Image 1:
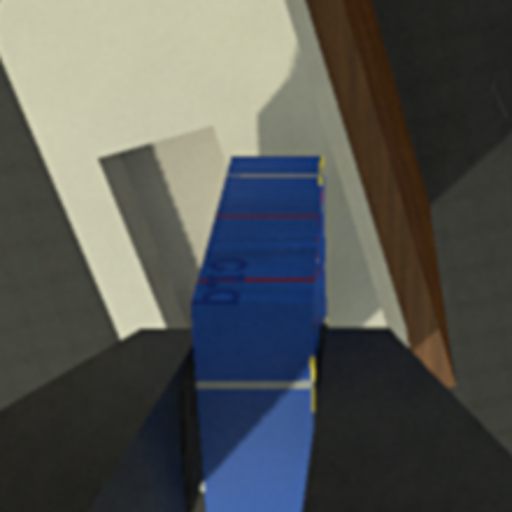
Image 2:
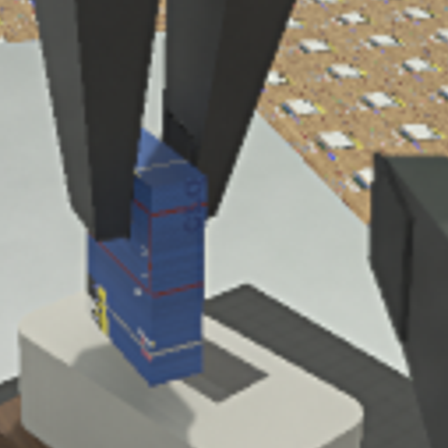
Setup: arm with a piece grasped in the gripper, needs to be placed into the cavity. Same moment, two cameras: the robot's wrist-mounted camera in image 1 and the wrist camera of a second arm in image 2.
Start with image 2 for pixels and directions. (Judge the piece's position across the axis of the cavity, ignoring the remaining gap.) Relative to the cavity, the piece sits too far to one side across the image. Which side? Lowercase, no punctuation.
left

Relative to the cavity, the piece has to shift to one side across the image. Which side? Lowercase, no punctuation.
right

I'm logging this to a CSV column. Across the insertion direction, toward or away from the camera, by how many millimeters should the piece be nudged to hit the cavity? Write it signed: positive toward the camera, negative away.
-7.8

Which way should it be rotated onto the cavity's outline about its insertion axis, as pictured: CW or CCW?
CCW

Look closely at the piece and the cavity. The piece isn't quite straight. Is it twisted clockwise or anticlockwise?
clockwise
